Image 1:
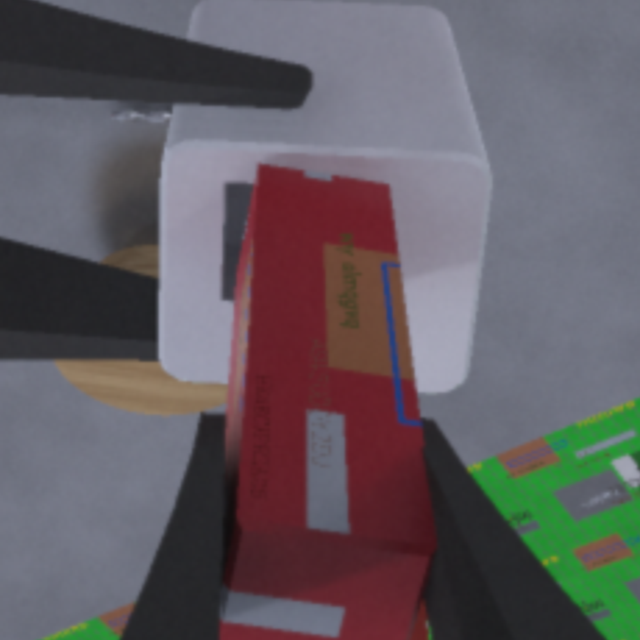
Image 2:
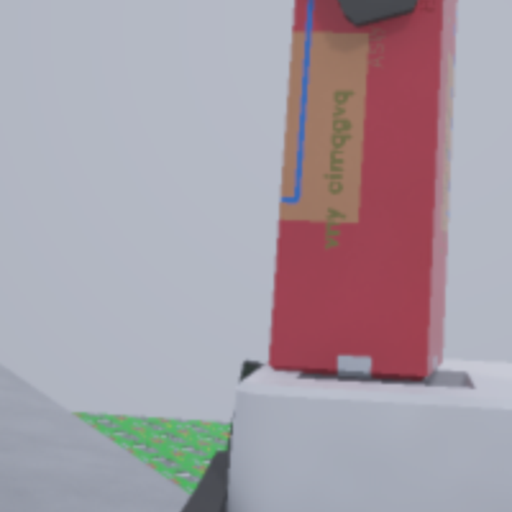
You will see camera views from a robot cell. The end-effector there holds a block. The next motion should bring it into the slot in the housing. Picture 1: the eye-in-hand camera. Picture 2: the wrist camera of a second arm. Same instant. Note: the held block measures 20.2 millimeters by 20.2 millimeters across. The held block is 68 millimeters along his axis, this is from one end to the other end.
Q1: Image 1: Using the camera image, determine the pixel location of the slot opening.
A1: (292, 245)

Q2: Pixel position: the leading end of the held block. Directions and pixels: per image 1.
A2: (311, 226)

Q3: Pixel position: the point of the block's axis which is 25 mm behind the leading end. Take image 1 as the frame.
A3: (313, 332)

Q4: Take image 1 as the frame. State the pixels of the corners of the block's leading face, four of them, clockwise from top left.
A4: (262, 165), (383, 184), (359, 285), (242, 267)

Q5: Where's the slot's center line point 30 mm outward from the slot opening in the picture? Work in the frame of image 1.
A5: (291, 378)

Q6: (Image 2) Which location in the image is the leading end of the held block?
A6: (359, 369)

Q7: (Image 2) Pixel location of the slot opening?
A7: (387, 374)

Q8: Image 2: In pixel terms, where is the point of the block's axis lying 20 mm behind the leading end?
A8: (368, 217)

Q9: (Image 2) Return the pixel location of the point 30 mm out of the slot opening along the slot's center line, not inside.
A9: (399, 145)

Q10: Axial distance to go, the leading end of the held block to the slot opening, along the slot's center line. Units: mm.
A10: 0.1 mm

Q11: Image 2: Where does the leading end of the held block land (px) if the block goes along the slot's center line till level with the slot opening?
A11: (359, 370)

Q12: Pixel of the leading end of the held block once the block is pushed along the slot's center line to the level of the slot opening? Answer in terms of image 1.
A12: (311, 226)

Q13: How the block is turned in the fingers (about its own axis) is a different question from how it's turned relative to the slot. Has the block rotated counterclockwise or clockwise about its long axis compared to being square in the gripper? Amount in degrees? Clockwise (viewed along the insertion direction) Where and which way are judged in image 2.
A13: 7° clockwise

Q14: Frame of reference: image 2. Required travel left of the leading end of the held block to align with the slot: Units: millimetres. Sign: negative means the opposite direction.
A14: -3.7

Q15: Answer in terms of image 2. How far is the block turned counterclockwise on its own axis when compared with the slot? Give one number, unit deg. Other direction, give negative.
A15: -7

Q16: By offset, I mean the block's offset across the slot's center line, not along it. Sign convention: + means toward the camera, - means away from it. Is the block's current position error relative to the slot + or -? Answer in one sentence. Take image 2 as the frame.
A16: The error is -.

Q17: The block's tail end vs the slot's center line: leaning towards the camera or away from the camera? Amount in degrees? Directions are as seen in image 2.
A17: 0°

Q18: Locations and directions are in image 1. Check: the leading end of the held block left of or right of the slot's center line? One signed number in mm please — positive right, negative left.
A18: +3.0

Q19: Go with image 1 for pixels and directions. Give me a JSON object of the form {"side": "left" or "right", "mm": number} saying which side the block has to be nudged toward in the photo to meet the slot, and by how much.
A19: {"side": "left", "mm": 3.0}
